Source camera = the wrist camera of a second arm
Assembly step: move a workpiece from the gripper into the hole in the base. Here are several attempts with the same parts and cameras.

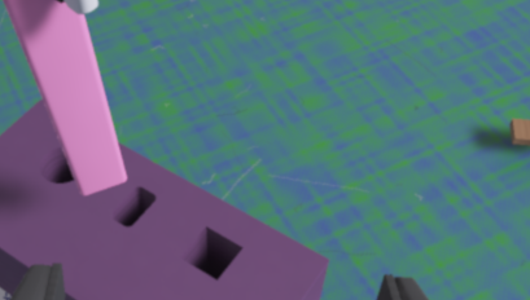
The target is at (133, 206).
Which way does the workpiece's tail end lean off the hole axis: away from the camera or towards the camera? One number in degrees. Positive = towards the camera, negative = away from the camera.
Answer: 6.8

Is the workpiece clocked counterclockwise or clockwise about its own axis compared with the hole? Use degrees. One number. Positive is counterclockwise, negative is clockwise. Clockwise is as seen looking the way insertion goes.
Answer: -33.5

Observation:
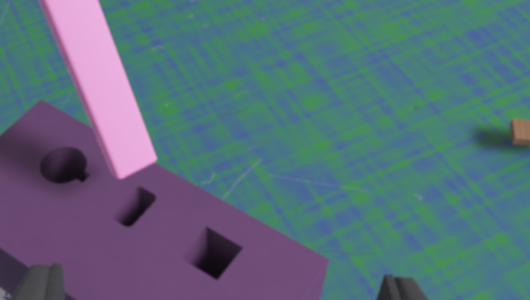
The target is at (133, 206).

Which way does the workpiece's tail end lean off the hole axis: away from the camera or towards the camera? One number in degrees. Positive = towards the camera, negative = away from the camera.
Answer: -24.6

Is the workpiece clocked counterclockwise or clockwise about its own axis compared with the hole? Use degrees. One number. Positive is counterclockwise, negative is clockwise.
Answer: -22.6

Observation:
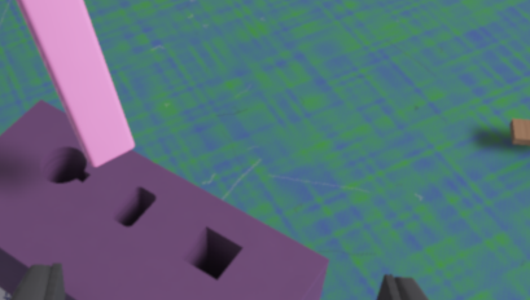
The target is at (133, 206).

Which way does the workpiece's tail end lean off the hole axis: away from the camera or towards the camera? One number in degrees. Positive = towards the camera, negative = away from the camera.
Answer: -7.0

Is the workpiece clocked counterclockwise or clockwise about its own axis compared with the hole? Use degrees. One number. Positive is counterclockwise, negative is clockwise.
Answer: -25.1

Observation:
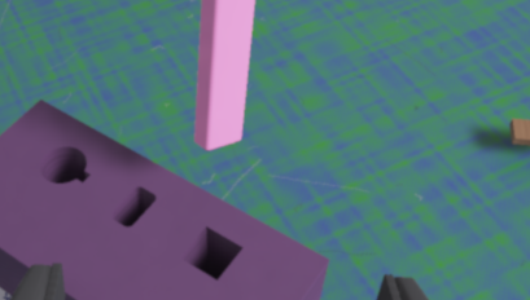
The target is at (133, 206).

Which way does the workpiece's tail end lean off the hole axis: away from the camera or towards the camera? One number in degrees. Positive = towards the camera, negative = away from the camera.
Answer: -19.2

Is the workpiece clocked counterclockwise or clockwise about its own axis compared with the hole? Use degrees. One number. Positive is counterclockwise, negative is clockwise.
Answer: -19.2

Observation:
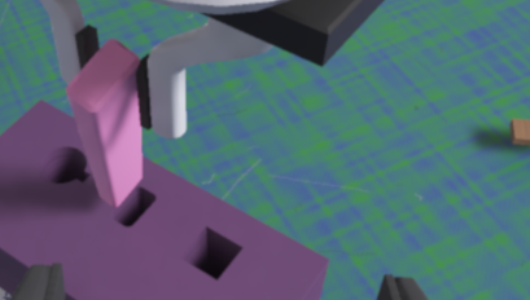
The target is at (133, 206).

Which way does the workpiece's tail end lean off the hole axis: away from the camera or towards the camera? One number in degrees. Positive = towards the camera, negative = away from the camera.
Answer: 25.0

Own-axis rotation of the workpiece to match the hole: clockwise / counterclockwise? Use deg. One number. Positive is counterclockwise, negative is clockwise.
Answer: 1.8

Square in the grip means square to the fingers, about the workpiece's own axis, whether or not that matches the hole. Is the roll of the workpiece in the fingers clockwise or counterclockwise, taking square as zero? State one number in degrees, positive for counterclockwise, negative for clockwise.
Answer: -4.5

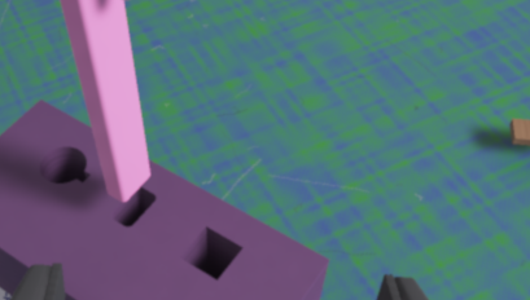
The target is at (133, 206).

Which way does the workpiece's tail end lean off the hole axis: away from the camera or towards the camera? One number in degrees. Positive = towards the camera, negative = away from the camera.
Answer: 0.0

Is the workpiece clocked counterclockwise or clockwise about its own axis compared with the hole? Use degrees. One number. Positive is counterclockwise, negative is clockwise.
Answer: 0.0

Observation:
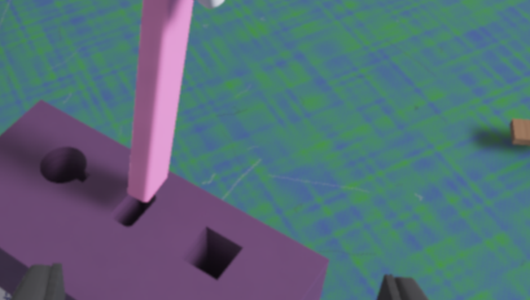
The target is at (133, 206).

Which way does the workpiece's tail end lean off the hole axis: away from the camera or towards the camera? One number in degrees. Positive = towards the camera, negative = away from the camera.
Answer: -1.1

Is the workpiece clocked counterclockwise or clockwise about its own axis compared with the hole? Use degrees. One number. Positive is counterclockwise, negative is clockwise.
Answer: 7.6

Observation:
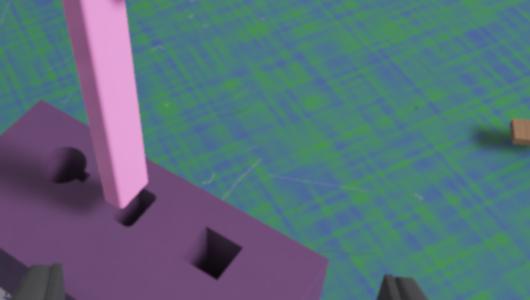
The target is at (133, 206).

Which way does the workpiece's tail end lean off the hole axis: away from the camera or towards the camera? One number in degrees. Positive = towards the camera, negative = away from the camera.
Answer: -0.9

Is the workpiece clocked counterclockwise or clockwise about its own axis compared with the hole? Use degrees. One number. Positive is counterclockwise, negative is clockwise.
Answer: 0.7
